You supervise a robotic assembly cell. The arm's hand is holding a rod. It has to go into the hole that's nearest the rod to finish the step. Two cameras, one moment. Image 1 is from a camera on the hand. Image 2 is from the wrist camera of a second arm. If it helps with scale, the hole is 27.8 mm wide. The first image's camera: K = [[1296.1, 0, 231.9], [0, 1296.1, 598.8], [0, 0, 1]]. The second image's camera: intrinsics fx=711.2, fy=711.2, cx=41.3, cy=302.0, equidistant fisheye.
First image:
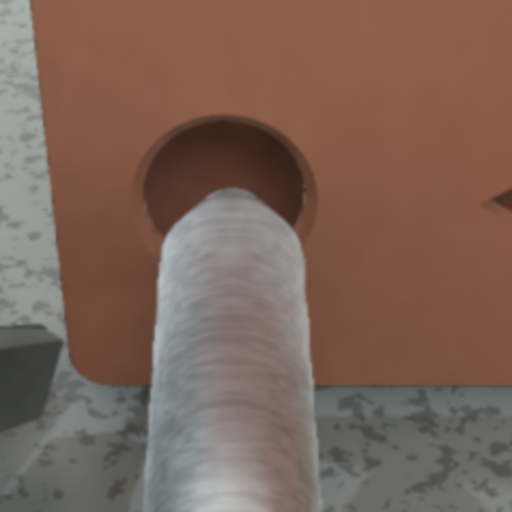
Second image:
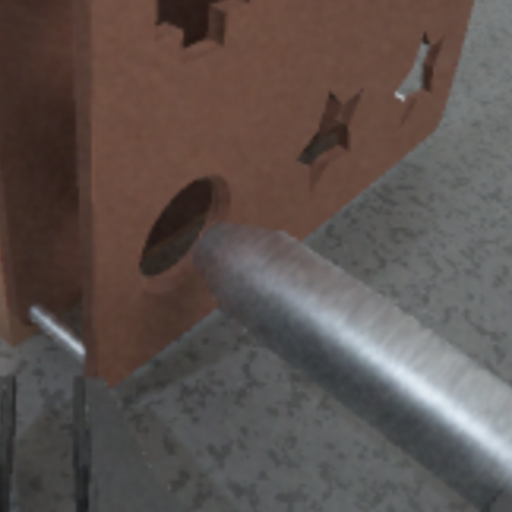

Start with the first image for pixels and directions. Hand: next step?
It's lined up and straight, so slide it straight in.

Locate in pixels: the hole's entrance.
(224, 204)

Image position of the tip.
(231, 221)

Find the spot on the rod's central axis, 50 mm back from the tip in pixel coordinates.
(232, 408)

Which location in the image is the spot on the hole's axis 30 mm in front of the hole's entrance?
(223, 305)

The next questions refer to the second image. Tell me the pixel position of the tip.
(209, 244)

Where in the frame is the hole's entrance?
(187, 235)

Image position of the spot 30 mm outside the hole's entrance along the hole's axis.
(288, 304)

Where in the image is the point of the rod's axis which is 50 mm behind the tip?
(388, 369)

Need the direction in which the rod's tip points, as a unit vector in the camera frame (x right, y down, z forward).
[-0.64, -0.54, 0.56]

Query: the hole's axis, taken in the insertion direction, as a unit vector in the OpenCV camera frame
[-0.63, -0.54, 0.56]

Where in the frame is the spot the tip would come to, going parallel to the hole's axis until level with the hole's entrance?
(190, 232)

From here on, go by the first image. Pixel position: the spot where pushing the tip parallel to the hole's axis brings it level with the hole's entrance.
(231, 202)
